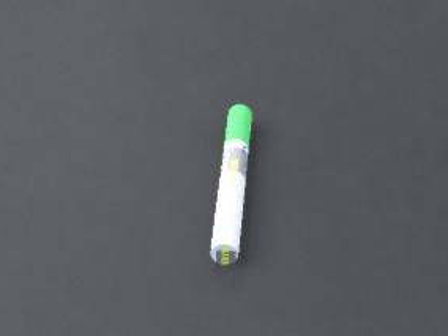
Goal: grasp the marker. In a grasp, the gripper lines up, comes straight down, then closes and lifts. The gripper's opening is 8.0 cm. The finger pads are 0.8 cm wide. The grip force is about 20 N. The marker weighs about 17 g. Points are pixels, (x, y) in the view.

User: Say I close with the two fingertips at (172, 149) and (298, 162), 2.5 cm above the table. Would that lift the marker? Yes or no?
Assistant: No
